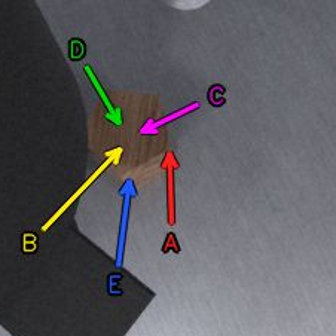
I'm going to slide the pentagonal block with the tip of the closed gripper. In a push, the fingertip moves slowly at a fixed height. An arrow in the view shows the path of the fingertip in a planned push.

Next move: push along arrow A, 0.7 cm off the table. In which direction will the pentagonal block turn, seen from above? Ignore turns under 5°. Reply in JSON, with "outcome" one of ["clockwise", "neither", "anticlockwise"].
{"outcome": "anticlockwise"}
